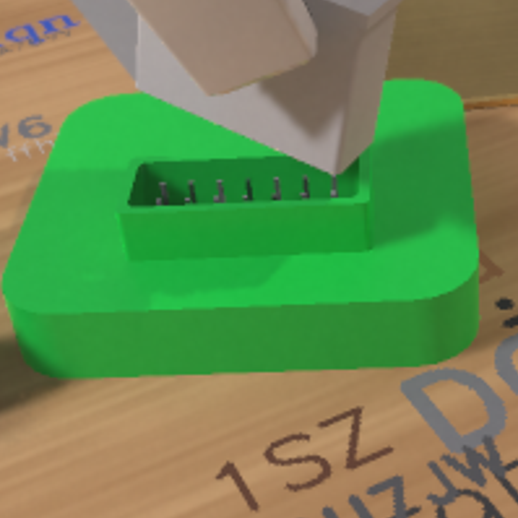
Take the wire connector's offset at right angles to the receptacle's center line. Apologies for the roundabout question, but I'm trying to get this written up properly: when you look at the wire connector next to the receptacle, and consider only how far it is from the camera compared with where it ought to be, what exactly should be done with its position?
Move it farther from the camera

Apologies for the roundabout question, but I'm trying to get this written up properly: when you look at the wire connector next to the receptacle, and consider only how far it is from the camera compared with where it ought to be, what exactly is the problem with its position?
It's too close to the camera

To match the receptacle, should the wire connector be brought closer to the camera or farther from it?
Farther

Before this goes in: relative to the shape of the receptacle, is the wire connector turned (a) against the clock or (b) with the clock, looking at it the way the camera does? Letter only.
b

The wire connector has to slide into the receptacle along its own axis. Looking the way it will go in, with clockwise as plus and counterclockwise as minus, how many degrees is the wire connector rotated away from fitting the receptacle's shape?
+27°

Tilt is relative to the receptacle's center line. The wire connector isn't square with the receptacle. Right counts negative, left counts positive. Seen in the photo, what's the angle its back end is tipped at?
-11°

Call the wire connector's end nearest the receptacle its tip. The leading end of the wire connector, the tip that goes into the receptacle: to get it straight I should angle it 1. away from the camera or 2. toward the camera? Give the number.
2

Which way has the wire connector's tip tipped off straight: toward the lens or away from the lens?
Away from the lens, by 4°.

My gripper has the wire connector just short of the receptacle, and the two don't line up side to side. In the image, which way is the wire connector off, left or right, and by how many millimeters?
Right, 2.4 mm

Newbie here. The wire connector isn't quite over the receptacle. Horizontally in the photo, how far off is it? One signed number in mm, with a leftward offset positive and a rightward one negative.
-2.4 mm

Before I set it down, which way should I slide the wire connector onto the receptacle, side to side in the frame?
Left
